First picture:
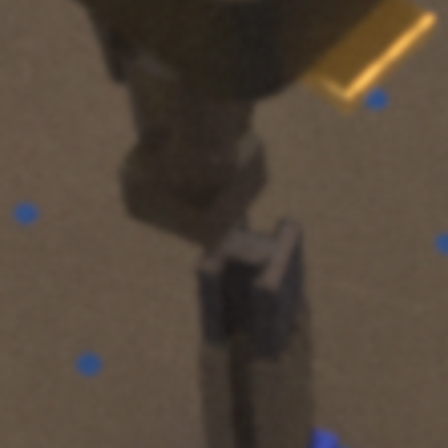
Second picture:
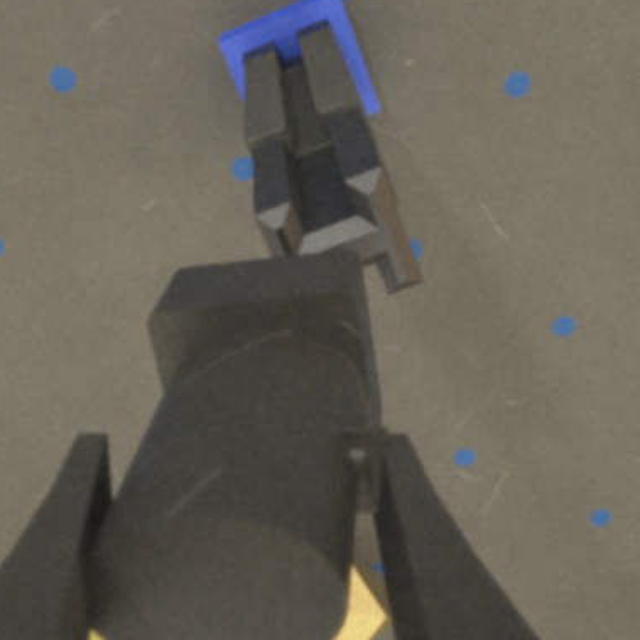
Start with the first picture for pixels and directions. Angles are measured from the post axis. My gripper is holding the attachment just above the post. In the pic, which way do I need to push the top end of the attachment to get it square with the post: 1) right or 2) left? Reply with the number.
1

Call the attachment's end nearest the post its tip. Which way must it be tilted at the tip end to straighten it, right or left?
left

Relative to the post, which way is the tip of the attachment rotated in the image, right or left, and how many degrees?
Right, 4 degrees

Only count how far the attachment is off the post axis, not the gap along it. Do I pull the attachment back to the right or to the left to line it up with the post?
right

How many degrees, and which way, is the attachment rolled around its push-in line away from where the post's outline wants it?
12° clockwise.

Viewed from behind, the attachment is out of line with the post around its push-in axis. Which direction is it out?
Clockwise

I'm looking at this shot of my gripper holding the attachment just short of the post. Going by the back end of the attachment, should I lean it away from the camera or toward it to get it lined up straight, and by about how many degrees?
Toward the camera, 8°

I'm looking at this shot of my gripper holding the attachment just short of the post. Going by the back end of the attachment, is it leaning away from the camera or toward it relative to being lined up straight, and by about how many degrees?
Away from the camera, 8°

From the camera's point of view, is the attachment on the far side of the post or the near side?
The far side

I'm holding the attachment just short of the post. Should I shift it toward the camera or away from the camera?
I should shift it toward the camera.

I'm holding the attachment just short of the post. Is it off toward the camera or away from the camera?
It's off away from the camera.

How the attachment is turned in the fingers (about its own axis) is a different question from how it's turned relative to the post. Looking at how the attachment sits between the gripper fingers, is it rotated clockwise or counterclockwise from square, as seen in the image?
Counterclockwise
